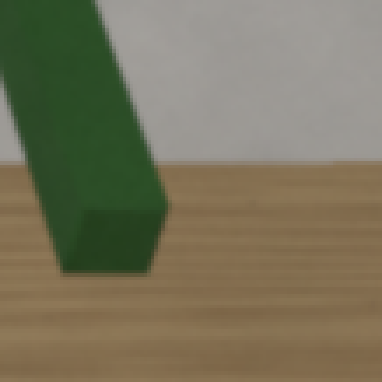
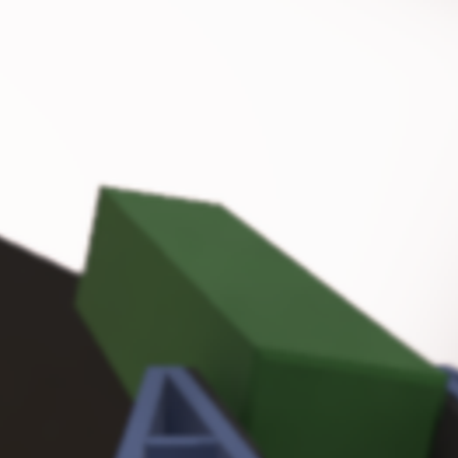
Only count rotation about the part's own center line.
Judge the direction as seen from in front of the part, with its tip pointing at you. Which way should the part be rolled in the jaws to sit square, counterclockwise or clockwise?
clockwise
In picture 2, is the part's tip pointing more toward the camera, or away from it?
away
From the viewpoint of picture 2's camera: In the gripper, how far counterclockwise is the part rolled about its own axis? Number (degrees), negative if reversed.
-9.6
